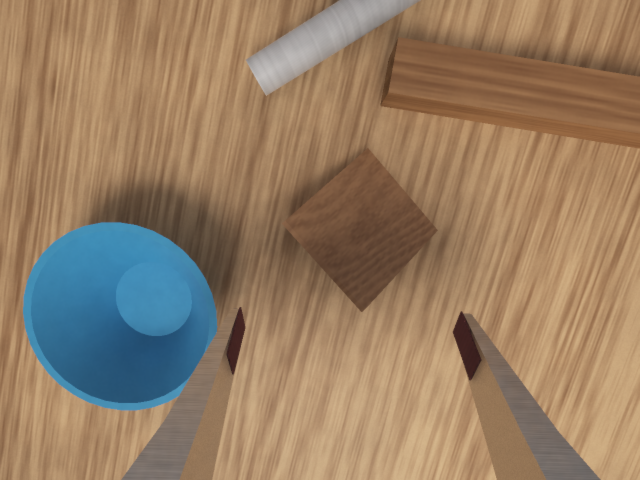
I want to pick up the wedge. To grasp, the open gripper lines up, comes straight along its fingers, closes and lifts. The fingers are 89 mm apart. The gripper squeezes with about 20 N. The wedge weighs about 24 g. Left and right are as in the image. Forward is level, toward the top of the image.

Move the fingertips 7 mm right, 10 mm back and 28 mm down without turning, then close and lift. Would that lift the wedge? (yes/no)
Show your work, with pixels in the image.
Open fingertips: (271, 315) and (448, 319)
Their height above the table: 8 mm
Way in: clear.
Between the pads: nothing. They close 3 mm to the side of it.
Answer: no

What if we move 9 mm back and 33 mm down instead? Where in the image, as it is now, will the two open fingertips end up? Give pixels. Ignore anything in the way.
(259, 310) and (430, 314)

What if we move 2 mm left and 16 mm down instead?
(247, 305) and (439, 309)

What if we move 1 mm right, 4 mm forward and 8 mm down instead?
(249, 302) and (452, 306)
